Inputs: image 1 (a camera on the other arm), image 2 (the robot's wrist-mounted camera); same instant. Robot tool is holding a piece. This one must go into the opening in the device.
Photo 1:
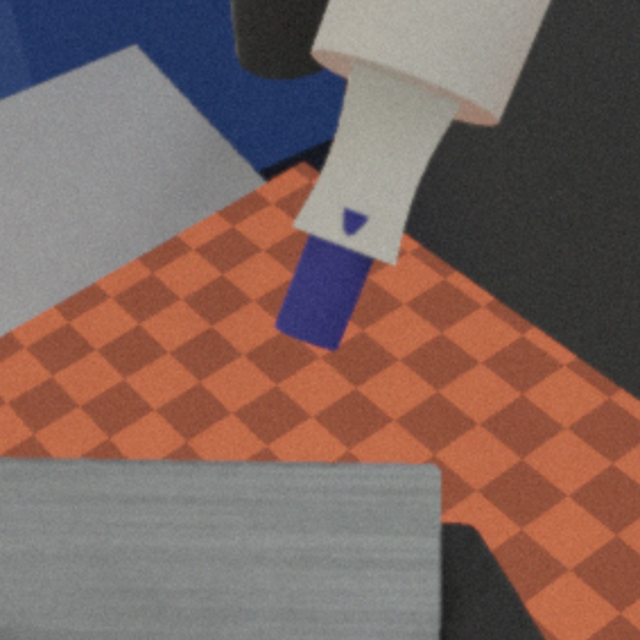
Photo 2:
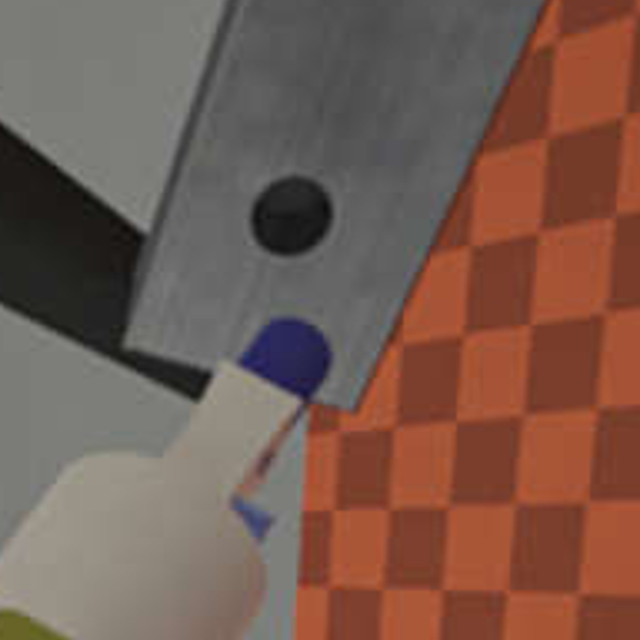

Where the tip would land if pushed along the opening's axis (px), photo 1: (303, 476)
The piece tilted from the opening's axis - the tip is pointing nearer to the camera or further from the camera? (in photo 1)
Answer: Further
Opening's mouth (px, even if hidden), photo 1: (253, 472)
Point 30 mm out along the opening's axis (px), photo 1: (259, 141)
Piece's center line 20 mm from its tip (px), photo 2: (172, 525)
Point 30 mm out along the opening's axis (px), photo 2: (290, 401)
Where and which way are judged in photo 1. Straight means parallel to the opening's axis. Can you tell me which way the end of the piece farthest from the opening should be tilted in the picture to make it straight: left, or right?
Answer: Left
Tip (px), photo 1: (305, 339)
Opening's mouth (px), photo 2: (291, 217)
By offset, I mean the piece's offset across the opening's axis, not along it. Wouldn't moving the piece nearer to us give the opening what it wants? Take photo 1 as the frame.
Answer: Yes
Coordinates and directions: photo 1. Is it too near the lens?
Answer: No
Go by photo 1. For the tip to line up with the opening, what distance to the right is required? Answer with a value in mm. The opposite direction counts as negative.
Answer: -4.4
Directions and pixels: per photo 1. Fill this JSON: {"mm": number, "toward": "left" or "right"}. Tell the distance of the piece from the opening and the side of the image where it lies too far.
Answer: {"mm": 4.4, "toward": "right"}
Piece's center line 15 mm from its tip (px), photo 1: (369, 175)
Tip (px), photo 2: (295, 350)
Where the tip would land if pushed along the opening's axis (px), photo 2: (295, 278)
